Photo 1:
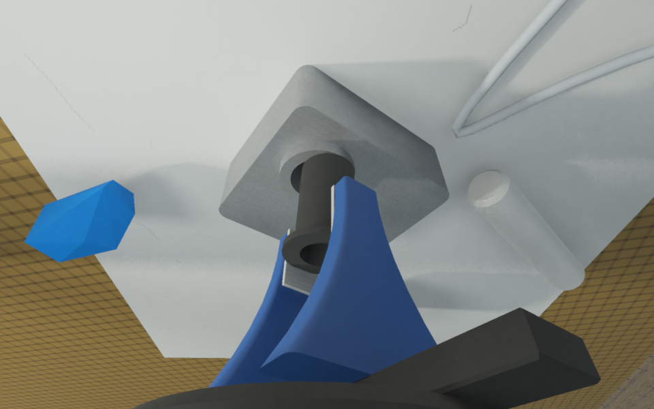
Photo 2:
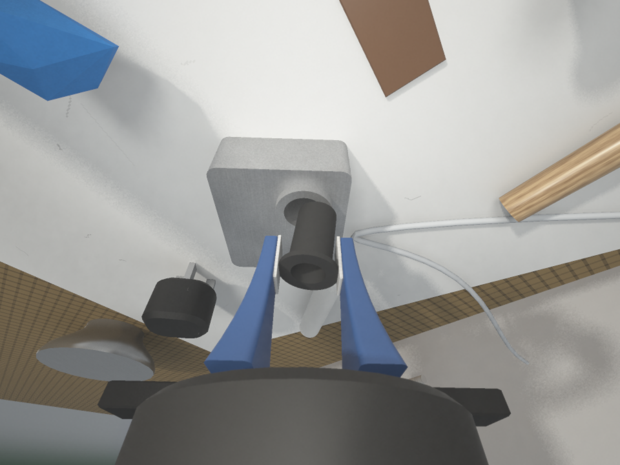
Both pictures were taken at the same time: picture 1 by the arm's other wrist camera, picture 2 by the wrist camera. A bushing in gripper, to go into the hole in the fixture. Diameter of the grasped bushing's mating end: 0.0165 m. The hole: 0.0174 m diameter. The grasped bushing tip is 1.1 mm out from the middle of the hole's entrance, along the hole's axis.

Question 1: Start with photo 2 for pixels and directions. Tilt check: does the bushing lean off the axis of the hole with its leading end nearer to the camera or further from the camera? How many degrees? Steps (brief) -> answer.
If it were straight, the bushing would be seen about 43° from end-on
It's seen about 45° from end-on
Its back end leans 45 - 43 = 2° further from the camera, so its leading end points nearer to the camera
Final answer: nearer, 2°
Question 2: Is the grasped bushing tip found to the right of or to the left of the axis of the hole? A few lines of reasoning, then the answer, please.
Leading end at [317, 216], hole at [304, 213]
Gap along the axis ≈ 1.1 mm
Pushed straight in, it lands at [317, 214]
Its miss has a component of 13.4 px to the right
Scale that way ≈ 2.32 px/mm
Offset = 13.4 / 2.32 = 5.8 mm
Final answer: right
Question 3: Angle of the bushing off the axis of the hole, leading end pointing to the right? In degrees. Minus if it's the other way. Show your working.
Leading end at [317, 216]
20 mm back along its center line: [311, 252]
If it were straight, that would be at [317, 252]
The difference has a component of 6.0 px to the left
At about 2.62 px/mm, that's 6.0 / 2.62 = 2.3 mm
Its back end leans asin(2.3 / 20) = 7° that way, so its leading end points to the right
Final answer: +7
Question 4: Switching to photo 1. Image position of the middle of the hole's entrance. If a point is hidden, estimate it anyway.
[317, 180]
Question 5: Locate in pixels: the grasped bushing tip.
[328, 171]
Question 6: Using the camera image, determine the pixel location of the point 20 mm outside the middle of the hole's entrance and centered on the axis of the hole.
[316, 227]
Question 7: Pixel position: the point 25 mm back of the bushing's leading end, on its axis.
[324, 239]
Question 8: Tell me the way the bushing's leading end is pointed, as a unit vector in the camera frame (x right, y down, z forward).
[0.05, -0.80, 0.60]
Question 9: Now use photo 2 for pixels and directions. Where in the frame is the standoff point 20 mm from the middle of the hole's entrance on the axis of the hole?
[302, 249]
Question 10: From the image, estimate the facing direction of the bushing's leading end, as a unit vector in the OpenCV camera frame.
[0.13, -0.74, 0.66]
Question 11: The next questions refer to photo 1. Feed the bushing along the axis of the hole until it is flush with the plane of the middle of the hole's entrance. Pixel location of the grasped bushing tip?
[328, 169]
